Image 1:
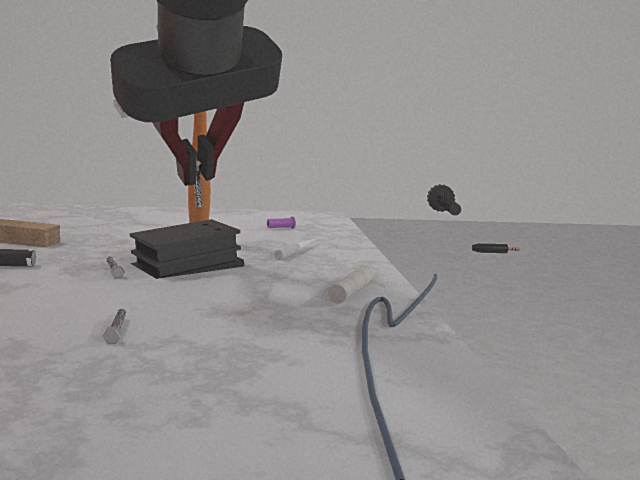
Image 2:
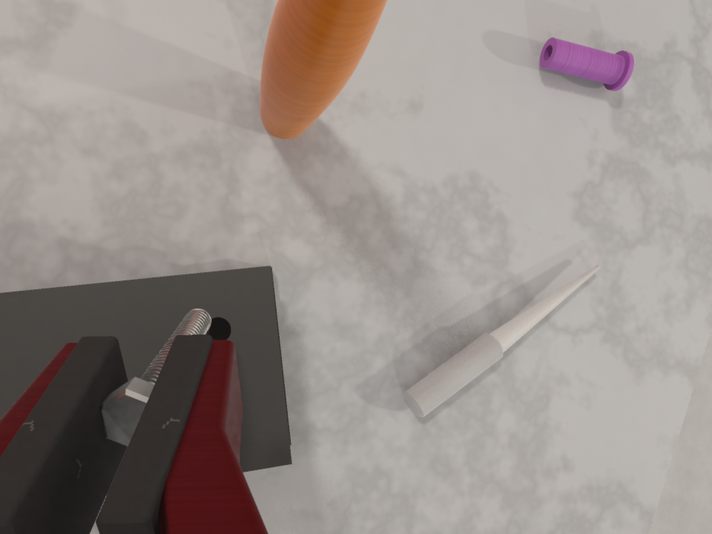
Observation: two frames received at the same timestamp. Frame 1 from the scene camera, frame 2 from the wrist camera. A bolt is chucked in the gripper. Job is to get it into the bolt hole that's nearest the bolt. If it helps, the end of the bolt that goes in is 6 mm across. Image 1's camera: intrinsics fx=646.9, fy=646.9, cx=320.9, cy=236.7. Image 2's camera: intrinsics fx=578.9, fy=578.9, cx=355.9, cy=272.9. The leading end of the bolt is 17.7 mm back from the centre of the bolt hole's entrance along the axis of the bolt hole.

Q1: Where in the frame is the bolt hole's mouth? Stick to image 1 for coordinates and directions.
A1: [204, 224]

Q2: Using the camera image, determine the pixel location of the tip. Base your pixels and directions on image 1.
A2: [199, 205]

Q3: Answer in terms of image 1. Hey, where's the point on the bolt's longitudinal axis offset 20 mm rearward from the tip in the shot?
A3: [197, 186]

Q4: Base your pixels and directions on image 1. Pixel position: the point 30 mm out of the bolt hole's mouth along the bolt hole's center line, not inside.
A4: [203, 192]

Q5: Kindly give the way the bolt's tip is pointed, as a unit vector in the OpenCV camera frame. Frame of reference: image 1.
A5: [-0.04, 0.80, 0.60]

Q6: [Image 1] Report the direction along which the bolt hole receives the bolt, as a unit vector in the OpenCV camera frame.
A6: [0.01, 0.96, 0.26]

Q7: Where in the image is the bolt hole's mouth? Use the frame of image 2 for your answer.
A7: [217, 330]

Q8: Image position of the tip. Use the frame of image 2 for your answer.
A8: [198, 320]

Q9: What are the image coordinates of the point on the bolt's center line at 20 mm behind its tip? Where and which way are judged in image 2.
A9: [174, 357]

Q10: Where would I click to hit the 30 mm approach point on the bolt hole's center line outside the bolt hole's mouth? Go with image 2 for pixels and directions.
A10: [210, 335]

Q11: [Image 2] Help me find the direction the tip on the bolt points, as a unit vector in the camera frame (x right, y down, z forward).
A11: [-0.03, -0.28, 0.96]

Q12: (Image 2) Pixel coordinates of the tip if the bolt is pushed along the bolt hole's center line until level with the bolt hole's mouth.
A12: [204, 318]

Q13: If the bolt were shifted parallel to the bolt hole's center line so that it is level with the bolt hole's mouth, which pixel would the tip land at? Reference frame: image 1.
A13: [200, 224]

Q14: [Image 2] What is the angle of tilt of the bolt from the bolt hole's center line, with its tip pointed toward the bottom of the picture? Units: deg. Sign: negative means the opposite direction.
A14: -19.9

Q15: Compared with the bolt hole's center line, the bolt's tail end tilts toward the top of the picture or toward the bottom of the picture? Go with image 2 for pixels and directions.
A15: down

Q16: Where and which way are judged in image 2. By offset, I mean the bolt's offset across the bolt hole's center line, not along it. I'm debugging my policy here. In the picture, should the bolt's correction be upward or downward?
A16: Downward

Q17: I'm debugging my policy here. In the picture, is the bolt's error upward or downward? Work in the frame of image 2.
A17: Upward

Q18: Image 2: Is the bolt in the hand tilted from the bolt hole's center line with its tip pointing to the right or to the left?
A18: right

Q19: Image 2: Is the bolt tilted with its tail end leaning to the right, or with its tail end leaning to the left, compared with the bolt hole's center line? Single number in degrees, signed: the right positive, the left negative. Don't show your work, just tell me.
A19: -8.6

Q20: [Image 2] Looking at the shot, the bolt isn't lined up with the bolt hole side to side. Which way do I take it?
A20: Right

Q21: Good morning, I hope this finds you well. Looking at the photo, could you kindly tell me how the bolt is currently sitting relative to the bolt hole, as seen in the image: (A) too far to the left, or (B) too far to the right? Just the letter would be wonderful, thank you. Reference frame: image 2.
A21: A
